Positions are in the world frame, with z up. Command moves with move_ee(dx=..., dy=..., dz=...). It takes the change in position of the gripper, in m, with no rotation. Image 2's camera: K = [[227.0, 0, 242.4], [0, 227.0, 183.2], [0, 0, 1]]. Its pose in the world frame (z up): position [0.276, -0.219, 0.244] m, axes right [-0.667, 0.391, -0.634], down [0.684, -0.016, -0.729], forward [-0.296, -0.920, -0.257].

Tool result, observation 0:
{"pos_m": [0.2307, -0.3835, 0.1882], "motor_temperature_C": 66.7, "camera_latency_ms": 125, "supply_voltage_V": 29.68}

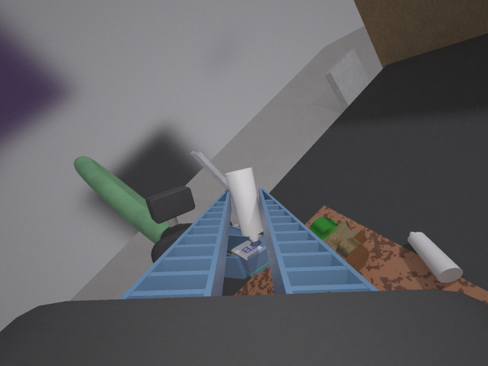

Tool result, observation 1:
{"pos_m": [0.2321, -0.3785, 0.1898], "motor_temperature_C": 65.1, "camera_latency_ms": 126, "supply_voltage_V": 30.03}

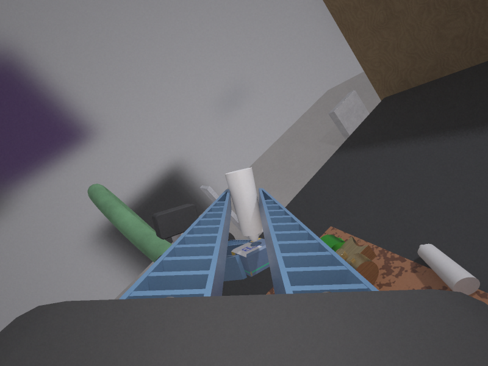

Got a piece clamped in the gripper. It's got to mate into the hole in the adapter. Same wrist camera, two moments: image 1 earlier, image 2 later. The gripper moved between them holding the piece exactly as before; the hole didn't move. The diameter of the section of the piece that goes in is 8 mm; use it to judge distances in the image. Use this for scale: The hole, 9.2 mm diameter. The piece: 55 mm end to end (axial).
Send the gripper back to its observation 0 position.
move_ee(dx=-0.0014, dy=-0.0050, dz=-0.0016)

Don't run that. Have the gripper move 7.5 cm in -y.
move_ee(dx=0.0000, dy=-0.0750, dz=0.0000)
